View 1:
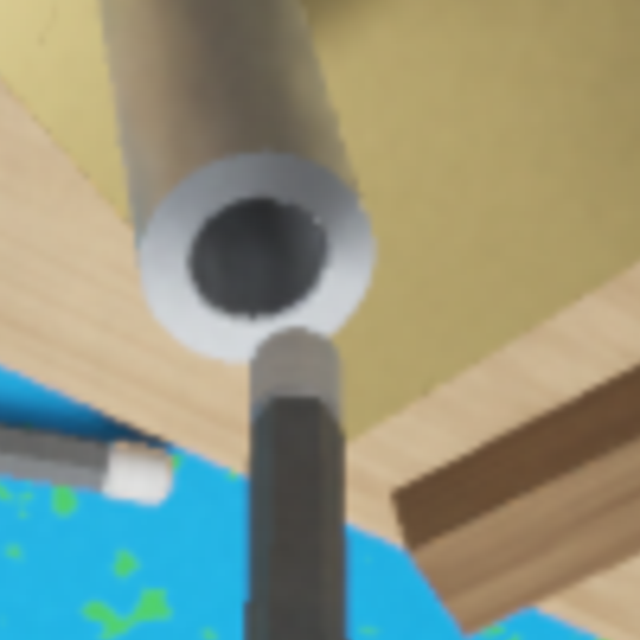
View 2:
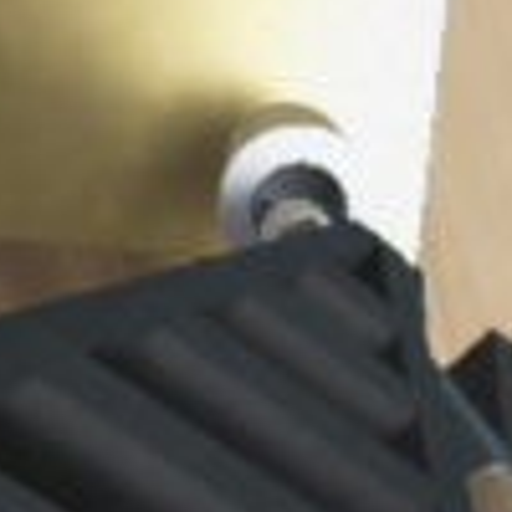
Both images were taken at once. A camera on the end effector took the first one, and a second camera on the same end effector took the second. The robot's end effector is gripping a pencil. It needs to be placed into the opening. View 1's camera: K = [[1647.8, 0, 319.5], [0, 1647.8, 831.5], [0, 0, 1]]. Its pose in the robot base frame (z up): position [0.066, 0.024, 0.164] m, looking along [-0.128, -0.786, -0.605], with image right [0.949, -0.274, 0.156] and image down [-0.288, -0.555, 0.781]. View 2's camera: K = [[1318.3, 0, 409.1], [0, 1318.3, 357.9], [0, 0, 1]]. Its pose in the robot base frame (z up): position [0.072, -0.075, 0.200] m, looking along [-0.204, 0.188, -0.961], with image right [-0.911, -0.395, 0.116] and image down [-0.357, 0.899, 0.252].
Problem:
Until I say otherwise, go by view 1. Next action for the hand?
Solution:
Tilt the pencil's rear end 8.3° right, pivoting on its leading end. Then push it straight in.
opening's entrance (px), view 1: (257, 262)
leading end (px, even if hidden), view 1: (295, 357)
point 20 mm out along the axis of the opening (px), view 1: (292, 412)
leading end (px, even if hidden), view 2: (293, 229)
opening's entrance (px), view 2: (301, 210)
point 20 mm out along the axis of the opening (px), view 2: (308, 237)
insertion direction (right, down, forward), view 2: [-0.12, -0.25, 0.96]
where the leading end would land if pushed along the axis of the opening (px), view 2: (289, 210)
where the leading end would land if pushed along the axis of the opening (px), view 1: (270, 252)

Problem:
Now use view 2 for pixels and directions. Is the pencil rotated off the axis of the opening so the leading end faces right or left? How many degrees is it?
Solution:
Hard to tell from this view: somewhere between 26.0° left and 4.0° right. A closer look or another angle would help.
